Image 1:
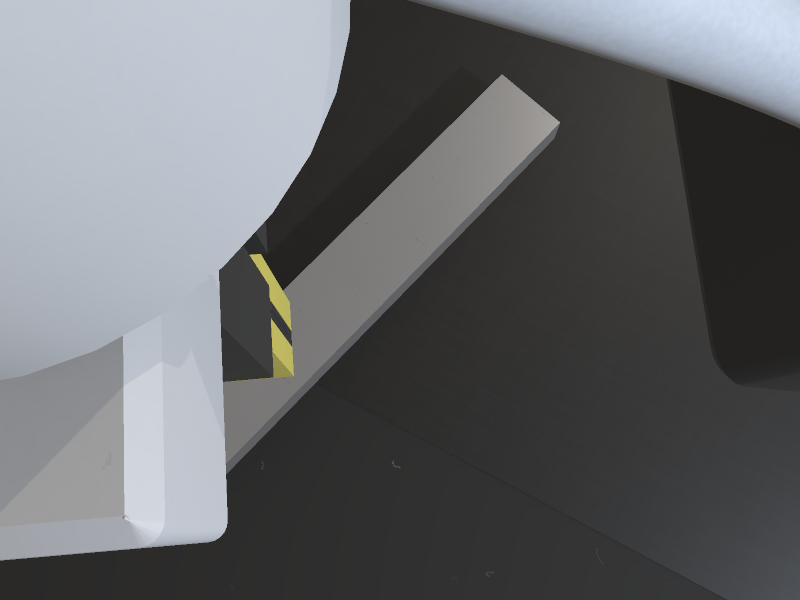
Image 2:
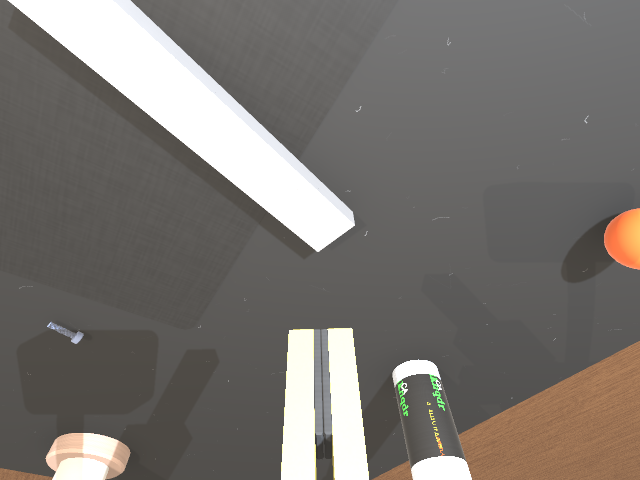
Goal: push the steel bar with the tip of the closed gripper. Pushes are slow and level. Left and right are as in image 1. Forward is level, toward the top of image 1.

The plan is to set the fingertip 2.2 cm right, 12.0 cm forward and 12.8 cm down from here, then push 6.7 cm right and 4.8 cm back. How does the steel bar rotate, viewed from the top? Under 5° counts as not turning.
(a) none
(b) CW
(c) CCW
b
